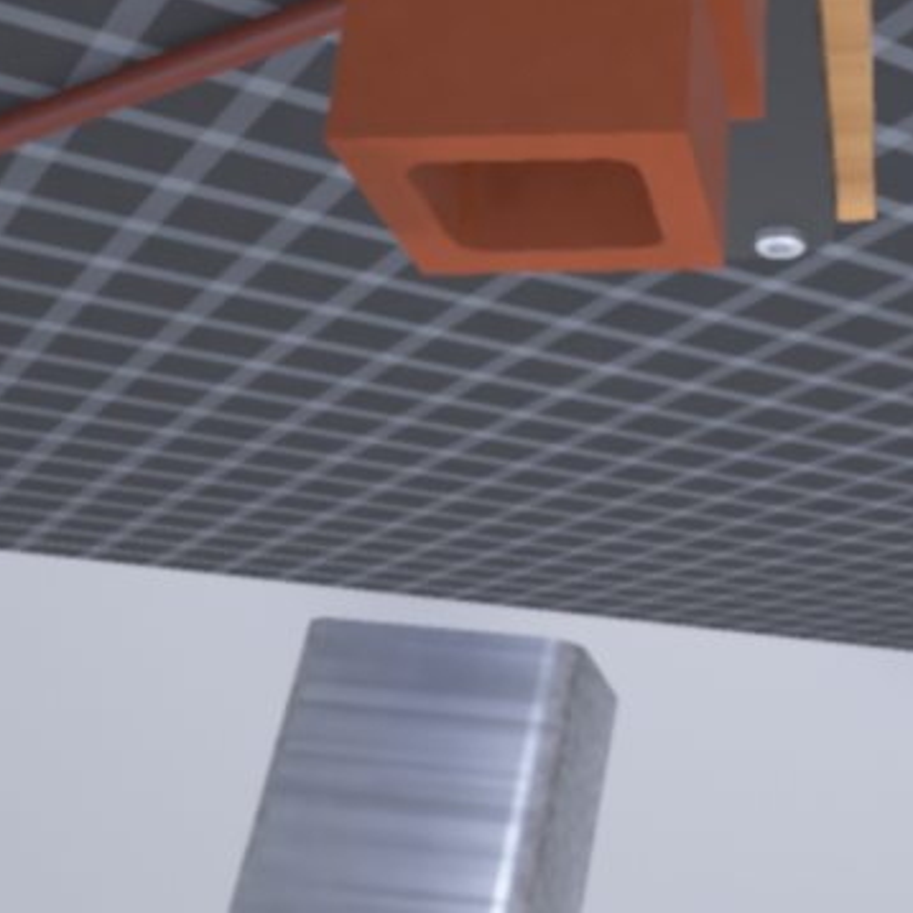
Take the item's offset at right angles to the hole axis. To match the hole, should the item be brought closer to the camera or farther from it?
Farther
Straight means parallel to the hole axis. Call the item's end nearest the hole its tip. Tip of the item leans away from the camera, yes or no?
Yes
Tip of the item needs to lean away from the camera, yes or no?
No
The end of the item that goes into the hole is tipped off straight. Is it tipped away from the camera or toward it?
away
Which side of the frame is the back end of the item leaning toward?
Left
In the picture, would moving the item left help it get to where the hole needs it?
No
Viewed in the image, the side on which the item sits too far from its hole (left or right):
Left
